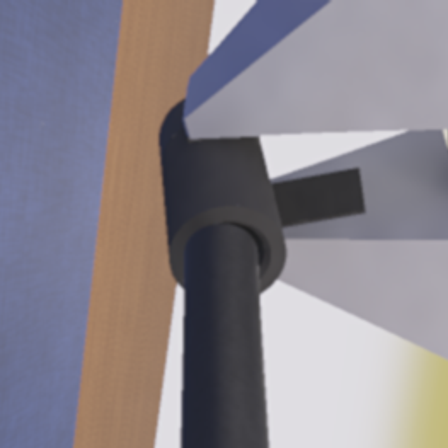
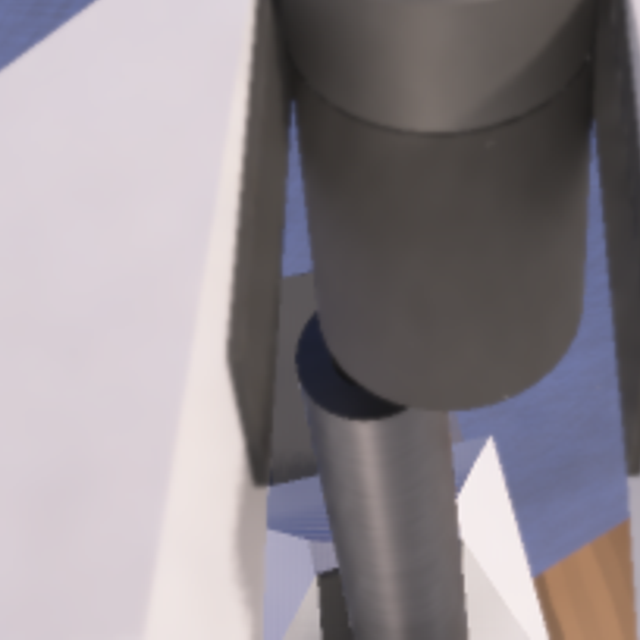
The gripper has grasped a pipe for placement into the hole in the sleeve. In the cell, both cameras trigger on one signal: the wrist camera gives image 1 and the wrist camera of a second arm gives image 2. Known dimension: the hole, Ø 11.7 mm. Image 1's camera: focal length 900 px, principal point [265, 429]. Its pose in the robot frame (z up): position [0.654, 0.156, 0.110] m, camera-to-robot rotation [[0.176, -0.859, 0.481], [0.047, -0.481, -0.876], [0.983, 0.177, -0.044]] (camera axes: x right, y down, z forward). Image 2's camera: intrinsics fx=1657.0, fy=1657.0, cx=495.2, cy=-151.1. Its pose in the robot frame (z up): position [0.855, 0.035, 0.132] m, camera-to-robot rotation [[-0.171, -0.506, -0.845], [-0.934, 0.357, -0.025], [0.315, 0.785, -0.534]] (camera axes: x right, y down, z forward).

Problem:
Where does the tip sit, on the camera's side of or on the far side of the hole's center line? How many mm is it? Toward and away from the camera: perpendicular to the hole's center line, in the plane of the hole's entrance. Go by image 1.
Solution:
camera's side, 5.9 mm

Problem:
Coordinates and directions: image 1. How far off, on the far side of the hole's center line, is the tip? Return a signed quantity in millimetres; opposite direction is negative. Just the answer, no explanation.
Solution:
-5.9

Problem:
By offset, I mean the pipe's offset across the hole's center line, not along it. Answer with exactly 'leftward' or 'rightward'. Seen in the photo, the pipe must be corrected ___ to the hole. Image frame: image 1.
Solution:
rightward

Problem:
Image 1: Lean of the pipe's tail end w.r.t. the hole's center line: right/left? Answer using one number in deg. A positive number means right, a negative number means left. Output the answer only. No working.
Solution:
-5

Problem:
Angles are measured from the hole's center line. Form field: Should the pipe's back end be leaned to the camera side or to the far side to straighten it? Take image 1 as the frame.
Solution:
The back end should be leaned 2° to the camera side.

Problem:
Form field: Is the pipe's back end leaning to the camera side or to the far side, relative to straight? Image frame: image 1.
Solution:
The back end leans 2° to the far side.

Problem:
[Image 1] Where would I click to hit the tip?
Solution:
[220, 254]

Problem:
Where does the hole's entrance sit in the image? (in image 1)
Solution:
[228, 257]

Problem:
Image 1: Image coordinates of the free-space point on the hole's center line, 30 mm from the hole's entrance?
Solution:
[249, 390]

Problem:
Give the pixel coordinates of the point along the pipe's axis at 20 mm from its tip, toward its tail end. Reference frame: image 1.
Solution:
[222, 349]

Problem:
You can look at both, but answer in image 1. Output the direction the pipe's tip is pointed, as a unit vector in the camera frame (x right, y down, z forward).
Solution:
[-0.05, -0.75, 0.66]

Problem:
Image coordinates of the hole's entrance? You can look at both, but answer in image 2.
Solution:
[450, 293]

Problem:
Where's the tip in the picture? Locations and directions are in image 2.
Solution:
[369, 351]

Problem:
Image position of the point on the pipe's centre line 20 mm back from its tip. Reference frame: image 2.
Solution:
[388, 479]

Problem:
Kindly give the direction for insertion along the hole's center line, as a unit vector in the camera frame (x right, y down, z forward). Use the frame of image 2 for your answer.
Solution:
[0.00, -0.78, -0.63]

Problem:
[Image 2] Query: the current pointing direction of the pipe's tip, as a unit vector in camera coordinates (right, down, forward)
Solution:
[-0.02, -0.72, -0.69]

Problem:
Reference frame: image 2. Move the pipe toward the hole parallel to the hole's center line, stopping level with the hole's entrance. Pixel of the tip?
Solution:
[364, 291]

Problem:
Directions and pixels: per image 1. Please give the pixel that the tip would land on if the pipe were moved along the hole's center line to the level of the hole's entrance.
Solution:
[216, 226]

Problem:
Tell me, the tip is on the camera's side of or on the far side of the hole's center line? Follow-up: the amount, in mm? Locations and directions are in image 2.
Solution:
far side, 0.7 mm
